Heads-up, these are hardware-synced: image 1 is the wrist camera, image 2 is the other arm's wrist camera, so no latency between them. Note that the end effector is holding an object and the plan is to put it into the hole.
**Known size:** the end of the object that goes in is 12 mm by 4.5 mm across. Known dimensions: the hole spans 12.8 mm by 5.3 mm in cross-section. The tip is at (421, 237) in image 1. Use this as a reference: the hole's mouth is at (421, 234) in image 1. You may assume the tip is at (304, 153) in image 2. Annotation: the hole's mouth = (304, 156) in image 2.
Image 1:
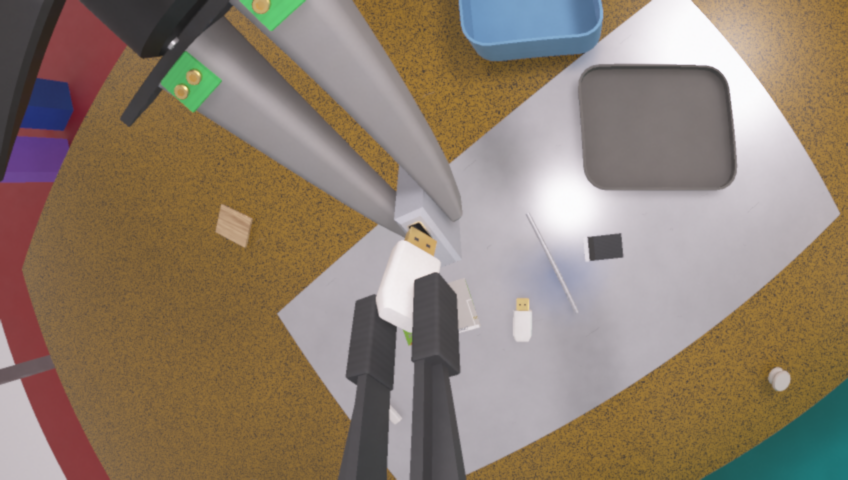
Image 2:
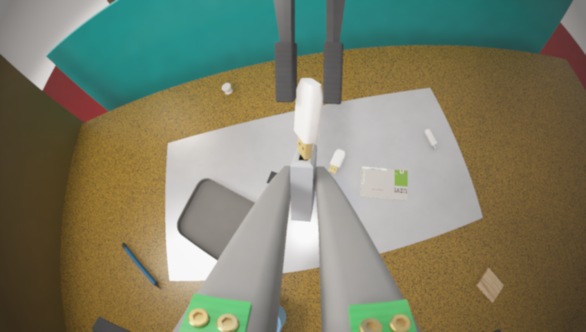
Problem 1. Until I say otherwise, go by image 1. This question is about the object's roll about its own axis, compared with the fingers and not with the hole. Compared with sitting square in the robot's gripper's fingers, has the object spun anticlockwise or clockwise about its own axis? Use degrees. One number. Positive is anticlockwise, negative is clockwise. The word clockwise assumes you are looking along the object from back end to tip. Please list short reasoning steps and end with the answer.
Across its tip, its midline runs from (409, 229) to (434, 244)
Square in the fingers, that would run from (414, 225) to (429, 247)
So it's rolled about 29° anticlockwise
Answer: 29
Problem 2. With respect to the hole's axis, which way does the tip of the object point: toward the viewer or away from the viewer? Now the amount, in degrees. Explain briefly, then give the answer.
Tip at (421, 237)
30 mm back along its center line: (407, 290)
If it were straight, that would be at (420, 296)
The difference has a component of 4.9 px toward the viewer
At about 1.78 px/mm, that's 4.9 / 1.78 = 2.8 mm
Its back end leans asin(2.8 / 30) = 5° that way, so its tip points away from the viewer
Answer: away, 5°
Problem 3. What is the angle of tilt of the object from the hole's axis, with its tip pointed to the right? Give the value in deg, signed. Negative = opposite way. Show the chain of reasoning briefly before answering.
Tip at (421, 237)
30 mm back along its center line: (407, 290)
If it were straight, that would be at (420, 296)
The difference has a component of 13.3 px to the left
At about 2.88 px/mm, that's 13.3 / 2.88 = 4.6 mm
Its back end leans asin(4.6 / 30) = 9° that way, so its tip points to the right
Answer: 9
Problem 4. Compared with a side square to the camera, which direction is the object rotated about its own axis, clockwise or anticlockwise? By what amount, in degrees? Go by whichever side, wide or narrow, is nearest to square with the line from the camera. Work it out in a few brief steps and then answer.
Across its tip, its midline runs from (409, 229) to (434, 244)
Square to the camera, that would run from (407, 233) to (436, 240)
So it's rolled about 20° clockwise
Answer: clockwise, 20°
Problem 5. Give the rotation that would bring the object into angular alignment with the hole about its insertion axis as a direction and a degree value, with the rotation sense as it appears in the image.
clockwise 29 deg
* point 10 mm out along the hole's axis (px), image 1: (421, 252)
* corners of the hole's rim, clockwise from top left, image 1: (407, 226), (419, 221), (435, 241), (424, 246)
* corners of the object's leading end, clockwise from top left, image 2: (296, 149), (303, 148), (311, 158), (304, 160)
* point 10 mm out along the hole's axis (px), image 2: (304, 140)
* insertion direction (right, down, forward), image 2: [0.01, 0.90, 0.43]
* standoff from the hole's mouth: 1.4 mm
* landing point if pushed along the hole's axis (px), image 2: (304, 156)
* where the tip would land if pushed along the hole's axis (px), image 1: (421, 234)
